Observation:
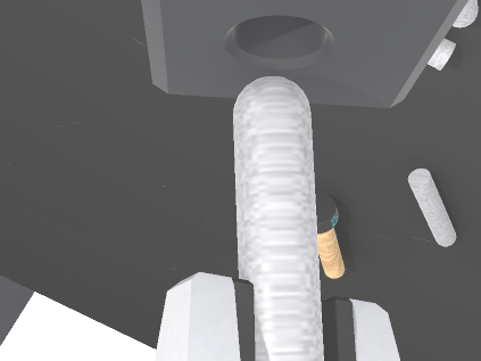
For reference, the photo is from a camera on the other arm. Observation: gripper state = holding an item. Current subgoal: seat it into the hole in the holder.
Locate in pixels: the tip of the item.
(270, 79)
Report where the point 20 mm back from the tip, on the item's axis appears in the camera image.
(279, 291)
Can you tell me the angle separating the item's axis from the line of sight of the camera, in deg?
70 deg
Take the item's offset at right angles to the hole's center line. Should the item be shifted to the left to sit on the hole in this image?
No
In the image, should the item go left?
No
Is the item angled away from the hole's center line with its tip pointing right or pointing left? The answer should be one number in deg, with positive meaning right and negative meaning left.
-5
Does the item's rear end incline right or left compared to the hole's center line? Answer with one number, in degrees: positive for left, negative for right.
-5
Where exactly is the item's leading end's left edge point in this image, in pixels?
(252, 80)
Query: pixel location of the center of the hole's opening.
(278, 44)
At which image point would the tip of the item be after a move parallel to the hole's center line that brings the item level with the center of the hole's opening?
(271, 62)
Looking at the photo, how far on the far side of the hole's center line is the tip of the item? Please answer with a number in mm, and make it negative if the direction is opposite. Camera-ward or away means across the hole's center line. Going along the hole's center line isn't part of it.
3.5
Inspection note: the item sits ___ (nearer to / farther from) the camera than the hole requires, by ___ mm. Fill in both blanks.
Farther from, 3.5 mm
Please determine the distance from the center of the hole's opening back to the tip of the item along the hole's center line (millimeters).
1.8 mm
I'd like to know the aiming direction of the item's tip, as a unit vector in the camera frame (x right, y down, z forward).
[-0.02, -0.99, 0.16]
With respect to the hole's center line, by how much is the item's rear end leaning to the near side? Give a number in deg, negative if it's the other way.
-5
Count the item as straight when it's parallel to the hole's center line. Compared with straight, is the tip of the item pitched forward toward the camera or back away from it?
The tip is pitched forward toward the camera.
